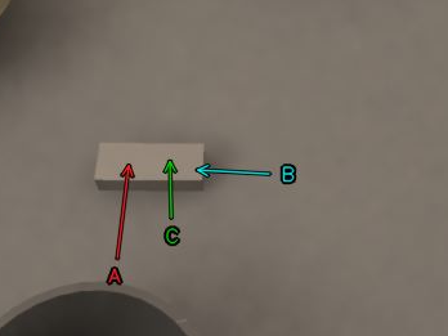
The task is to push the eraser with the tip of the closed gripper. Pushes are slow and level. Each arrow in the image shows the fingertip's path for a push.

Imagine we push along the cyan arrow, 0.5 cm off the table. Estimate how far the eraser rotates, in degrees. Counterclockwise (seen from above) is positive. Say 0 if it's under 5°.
0
